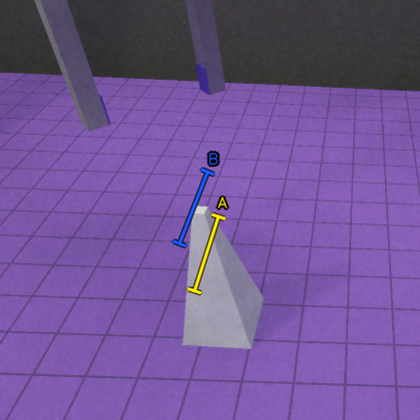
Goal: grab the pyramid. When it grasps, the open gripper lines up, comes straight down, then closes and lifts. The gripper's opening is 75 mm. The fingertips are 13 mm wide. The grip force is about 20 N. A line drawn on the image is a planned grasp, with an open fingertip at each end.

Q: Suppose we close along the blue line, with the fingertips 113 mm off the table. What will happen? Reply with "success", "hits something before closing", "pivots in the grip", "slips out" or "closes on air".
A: closes on air
